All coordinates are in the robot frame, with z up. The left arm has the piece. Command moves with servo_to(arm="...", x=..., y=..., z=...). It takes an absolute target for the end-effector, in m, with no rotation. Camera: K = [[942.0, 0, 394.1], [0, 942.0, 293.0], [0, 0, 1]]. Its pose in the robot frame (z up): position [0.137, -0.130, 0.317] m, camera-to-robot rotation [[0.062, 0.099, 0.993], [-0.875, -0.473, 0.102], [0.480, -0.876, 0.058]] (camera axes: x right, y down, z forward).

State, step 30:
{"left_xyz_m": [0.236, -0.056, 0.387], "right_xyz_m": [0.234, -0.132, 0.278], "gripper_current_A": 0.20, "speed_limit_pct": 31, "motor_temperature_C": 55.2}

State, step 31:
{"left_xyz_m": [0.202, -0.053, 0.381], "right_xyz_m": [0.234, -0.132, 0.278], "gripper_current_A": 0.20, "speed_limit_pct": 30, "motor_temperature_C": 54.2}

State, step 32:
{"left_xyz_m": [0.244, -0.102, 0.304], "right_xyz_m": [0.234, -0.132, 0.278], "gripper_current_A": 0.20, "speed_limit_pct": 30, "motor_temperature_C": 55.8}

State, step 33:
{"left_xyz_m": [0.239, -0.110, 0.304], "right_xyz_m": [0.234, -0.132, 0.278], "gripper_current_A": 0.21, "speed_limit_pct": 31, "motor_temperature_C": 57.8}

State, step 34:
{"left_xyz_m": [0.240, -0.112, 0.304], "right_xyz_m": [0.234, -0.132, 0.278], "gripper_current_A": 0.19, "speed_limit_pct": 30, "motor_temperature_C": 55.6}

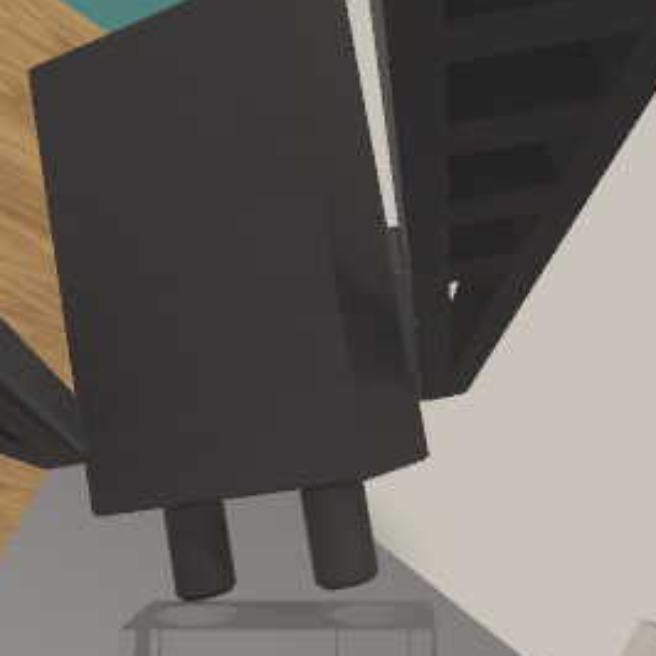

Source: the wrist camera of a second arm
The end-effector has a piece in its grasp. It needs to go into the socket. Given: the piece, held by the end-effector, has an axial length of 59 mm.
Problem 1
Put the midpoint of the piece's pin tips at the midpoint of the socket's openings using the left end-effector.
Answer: servo_to(arm="left", x=0.238, y=-0.114, z=0.303)
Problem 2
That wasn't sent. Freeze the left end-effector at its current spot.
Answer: servo_to(arm="left", x=0.240, y=-0.112, z=0.304)
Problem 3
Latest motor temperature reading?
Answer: 55.6 C
